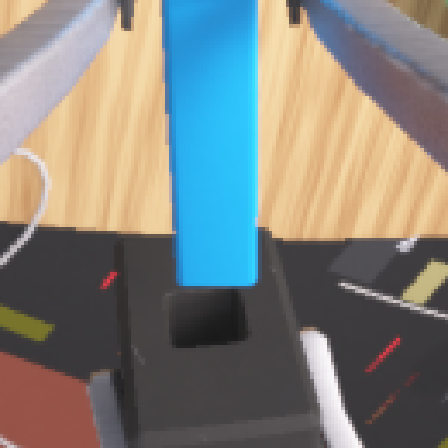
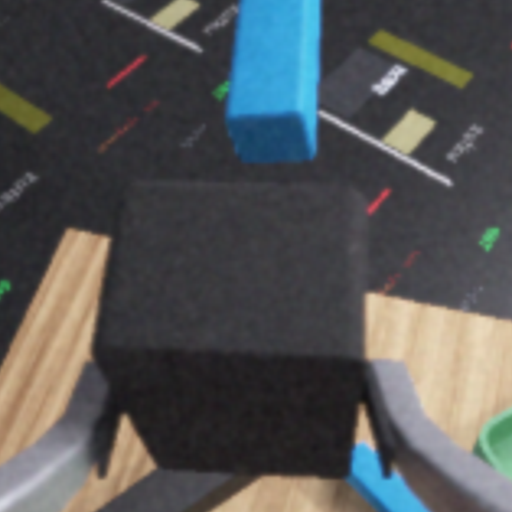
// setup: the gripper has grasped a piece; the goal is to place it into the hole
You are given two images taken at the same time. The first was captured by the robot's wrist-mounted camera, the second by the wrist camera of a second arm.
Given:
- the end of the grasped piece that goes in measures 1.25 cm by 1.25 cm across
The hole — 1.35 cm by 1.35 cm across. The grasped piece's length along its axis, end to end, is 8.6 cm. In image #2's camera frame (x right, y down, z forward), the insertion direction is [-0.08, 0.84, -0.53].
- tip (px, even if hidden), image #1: (216, 260)
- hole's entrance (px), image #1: (205, 316)
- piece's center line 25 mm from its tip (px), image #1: (213, 145)
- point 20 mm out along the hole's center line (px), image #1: (202, 242)
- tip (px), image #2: (270, 140)
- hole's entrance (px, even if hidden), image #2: (252, 275)
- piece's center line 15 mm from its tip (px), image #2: (275, 70)
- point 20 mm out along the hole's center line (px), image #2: (261, 167)
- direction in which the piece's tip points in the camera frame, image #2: [-0.08, 0.84, -0.53]
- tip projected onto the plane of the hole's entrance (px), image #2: (261, 257)
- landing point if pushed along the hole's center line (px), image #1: (218, 338)
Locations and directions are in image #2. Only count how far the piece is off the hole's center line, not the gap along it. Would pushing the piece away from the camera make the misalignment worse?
No
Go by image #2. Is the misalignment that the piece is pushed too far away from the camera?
No
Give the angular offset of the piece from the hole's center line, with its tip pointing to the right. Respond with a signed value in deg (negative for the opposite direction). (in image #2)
0
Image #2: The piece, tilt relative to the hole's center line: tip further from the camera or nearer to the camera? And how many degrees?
0 degrees
